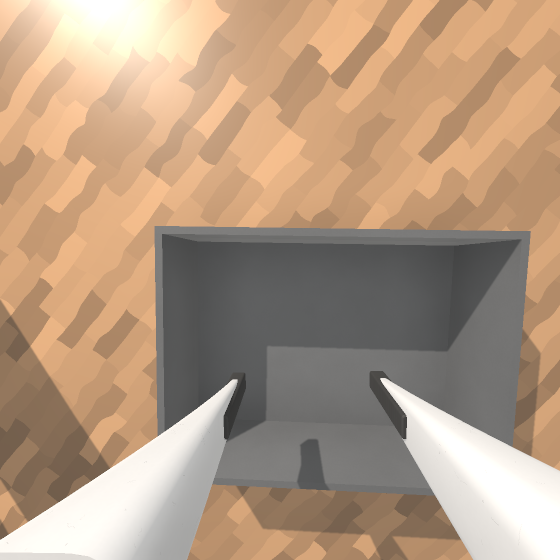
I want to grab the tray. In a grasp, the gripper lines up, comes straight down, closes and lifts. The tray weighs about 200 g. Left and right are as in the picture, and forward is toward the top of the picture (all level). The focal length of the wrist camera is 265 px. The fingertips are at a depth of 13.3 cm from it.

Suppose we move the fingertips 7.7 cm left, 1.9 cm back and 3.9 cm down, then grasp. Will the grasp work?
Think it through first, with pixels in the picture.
Open fingertips: (142, 379) and (234, 378)
Their height above the table: 2.5 cm
Way in: clear.
The fingers overlap it by 3.2 cm from their tips.
Width at the pads: 0.4 cm
Once gripped, the pads press on it head-on.
Weight: about 200 g
Center of mass: (324, 342), 9.7 cm horizontally from the middle of where it's gripped
The pads can hold that.
Answer: Yes.

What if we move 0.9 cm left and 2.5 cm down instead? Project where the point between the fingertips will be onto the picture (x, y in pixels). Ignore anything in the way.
(289, 361)

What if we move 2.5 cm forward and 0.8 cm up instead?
(308, 335)

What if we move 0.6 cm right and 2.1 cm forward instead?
(318, 340)

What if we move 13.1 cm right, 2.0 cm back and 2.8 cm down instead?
(523, 395)
